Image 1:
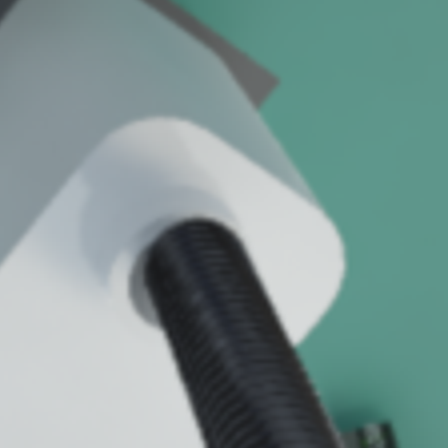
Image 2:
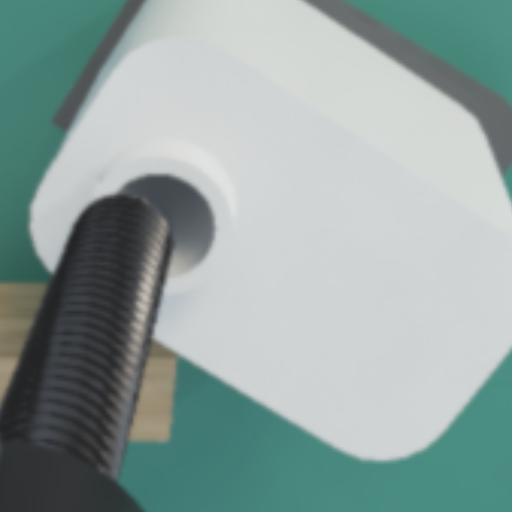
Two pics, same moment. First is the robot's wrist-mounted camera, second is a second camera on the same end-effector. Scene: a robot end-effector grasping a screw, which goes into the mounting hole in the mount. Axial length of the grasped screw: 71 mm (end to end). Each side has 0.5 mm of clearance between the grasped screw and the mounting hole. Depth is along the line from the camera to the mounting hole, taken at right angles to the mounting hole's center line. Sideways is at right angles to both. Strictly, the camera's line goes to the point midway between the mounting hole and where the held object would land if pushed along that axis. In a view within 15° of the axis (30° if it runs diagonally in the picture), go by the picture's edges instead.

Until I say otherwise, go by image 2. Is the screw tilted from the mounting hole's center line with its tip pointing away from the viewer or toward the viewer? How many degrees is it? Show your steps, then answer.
Tip at (122, 239)
50 mm back along its center line: (42, 491)
If it were straight, that would be at (47, 471)
The difference has a component of 20.8 px away from the viewer
At about 10.15 px/mm, that's 20.8 / 10.15 = 2.0 mm
Its back end leans asin(2.0 / 50) = 2° that way, so its tip points toward the viewer
So: toward, 2°

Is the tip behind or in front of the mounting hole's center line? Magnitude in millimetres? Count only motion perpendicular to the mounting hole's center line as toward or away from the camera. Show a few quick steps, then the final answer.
Image 2: tip at (122, 239), mounting hole at (159, 226)
Image 1: tip at (194, 264), mounting hole at (185, 281)
Let g be the gap along the axis, d the offset away from image 2's camera, and s the offset to the right in image 2
s ≈ -3.7 mm
In image 2 it looks 2.5 mm out along the axis: 0.38 g + 0.92 d + 0.03 s = 2.5
In image 1 it looks -1.2 mm out along the axis: 0.51 g - 0.63 d + 0.59 s = -1.2
Solving: g = 3.6 mm, d = 1.4 mm
So: behind, 1.4 mm

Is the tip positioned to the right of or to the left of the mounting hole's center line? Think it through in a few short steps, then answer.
Tip at (122, 239), mounting hole at (159, 226)
Gap along the axis ≈ 3.5 mm
Pushed straight in, it lands at (126, 227)
Its miss has a component of 31.5 px to the left
Scale that way ≈ 8.63 px/mm
Offset = 31.5 / 8.63 = 3.7 mm
So: left

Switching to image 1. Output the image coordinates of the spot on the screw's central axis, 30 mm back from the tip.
(254, 405)

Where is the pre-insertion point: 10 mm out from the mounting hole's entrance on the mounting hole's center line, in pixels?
(206, 324)

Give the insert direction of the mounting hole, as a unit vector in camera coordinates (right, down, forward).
[-0.07, -0.51, 0.86]

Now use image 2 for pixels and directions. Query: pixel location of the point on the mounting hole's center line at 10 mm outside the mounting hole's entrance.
(150, 260)

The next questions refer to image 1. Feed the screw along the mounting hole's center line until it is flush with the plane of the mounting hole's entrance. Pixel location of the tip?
(187, 249)

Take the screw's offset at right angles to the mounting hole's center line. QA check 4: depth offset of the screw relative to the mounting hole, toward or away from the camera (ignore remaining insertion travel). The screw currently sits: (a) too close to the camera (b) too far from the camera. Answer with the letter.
a

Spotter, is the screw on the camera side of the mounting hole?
Yes
